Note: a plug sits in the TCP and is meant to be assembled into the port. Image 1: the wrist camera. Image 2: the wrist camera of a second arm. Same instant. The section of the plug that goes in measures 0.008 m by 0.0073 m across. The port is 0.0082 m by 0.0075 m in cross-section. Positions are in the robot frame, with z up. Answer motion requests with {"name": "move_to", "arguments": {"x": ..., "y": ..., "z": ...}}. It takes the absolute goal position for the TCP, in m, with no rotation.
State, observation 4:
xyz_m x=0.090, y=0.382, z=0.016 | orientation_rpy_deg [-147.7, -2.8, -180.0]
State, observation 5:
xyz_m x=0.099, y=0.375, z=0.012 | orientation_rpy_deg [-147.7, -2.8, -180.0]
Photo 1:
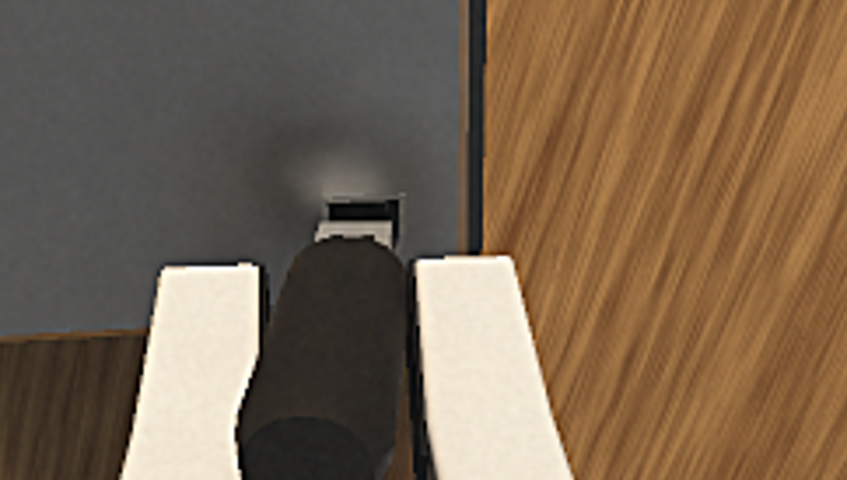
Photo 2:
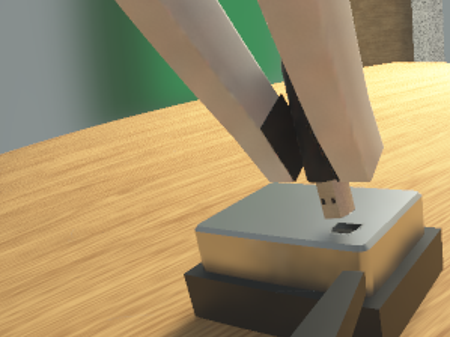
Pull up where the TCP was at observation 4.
x=0.090, y=0.382, z=0.016
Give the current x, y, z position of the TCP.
x=0.099, y=0.375, z=0.012
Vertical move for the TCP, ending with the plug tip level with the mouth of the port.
{"name": "move_to", "arguments": {"x": 0.099, "y": 0.375, "z": 0.007}}
